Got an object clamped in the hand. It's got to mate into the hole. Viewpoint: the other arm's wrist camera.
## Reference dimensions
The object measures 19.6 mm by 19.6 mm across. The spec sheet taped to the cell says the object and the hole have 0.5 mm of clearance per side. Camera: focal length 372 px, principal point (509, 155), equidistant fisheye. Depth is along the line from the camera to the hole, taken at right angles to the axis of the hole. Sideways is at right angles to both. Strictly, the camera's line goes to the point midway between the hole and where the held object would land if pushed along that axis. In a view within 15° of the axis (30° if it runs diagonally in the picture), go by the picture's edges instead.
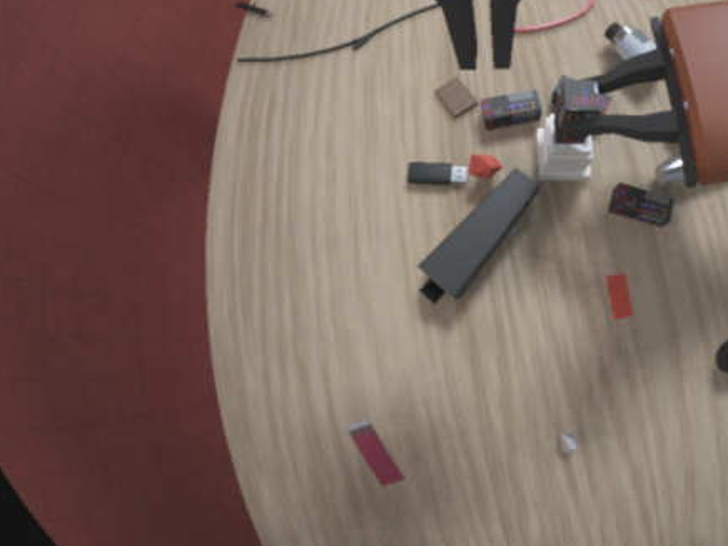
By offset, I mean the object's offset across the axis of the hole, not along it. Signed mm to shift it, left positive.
-2 mm
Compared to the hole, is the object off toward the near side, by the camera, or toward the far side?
Toward the near side, 3 mm.
